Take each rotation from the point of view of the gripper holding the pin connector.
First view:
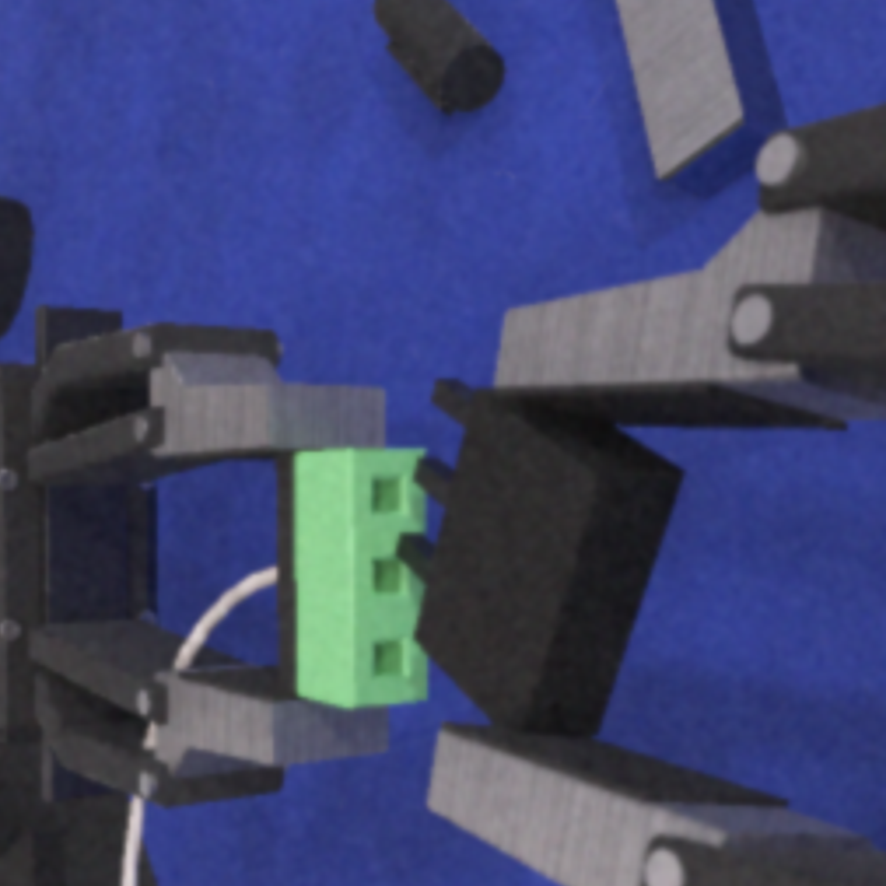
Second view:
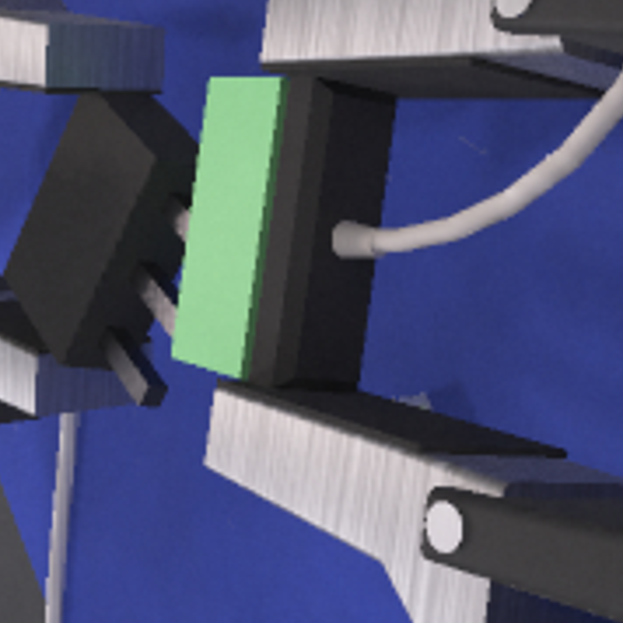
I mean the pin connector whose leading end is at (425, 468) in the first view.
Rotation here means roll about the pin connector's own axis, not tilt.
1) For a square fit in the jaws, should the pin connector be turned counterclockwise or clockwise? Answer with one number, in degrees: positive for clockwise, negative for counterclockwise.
+12
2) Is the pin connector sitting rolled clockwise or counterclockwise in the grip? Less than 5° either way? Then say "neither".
counterclockwise
